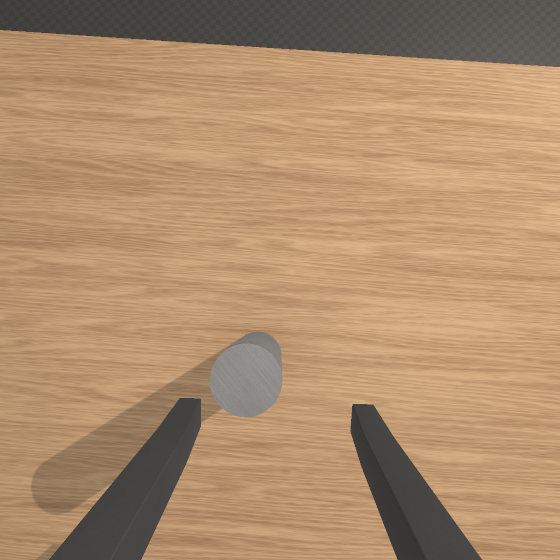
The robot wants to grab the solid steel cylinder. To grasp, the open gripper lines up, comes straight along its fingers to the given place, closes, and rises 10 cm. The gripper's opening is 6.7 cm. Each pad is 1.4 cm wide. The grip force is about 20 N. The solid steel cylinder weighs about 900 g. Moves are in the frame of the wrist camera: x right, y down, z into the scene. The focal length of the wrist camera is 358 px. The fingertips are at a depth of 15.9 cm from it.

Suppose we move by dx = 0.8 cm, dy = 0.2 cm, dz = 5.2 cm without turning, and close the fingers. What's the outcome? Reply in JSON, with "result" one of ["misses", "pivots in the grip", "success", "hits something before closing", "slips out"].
{"result": "hits something before closing"}

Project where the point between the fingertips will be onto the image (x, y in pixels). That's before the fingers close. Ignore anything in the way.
[290, 385]

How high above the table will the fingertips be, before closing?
7.7 cm

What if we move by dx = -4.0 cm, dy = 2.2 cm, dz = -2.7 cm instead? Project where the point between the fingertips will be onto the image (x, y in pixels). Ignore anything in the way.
[167, 501]

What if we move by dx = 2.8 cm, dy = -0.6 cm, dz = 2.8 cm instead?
[329, 384]
